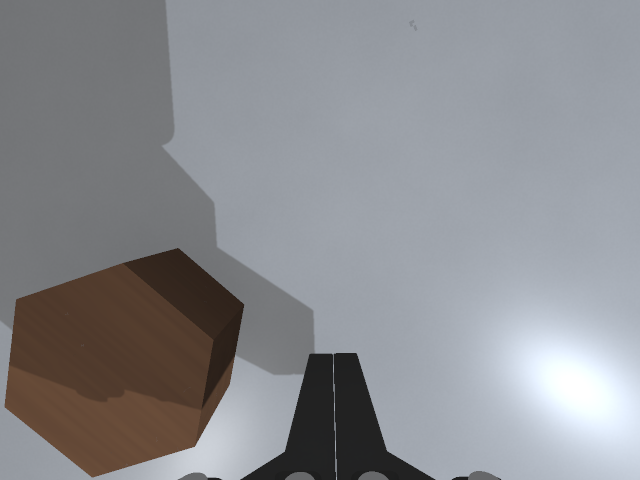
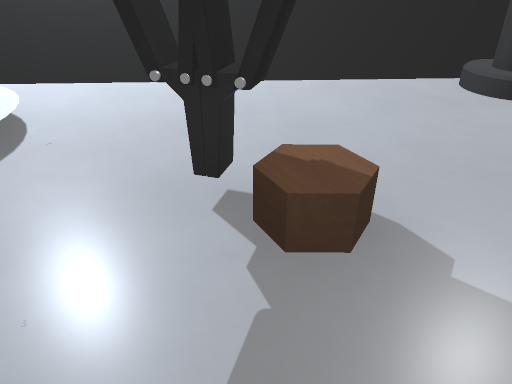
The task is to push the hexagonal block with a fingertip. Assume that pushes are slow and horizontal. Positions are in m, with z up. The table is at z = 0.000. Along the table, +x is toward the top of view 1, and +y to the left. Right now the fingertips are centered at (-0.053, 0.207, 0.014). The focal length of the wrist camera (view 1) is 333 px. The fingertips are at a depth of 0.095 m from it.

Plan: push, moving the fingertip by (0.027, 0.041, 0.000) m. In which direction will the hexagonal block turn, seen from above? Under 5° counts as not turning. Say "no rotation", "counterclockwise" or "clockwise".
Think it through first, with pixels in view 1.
The push goes from (334, 388) to (188, 293).
In view 1, it goes mostly left.
The center of mass is at (140, 348).
The push's line passes above the center of mass.
Pushing left, above the center of mass, turns it counterclockwise.
Answer: counterclockwise

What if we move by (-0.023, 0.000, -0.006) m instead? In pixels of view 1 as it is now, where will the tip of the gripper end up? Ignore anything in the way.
(333, 449)

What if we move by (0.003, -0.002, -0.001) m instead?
(341, 378)
